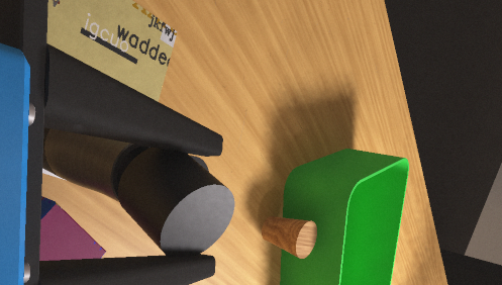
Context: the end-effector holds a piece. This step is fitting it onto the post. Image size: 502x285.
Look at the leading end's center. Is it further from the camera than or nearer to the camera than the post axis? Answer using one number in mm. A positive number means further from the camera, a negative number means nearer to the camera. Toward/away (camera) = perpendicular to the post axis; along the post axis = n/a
0
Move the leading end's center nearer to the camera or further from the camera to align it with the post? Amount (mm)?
0 mm
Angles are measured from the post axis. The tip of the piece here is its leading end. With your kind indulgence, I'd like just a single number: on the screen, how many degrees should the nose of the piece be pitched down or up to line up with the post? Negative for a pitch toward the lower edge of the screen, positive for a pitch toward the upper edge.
-15°
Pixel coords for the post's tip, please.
(141, 174)
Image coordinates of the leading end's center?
(155, 181)
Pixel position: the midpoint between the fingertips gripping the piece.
(208, 205)
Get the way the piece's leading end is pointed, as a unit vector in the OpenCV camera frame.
[-0.64, -0.58, 0.50]
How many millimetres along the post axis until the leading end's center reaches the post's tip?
8 mm
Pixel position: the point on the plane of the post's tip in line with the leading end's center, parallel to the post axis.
(141, 175)
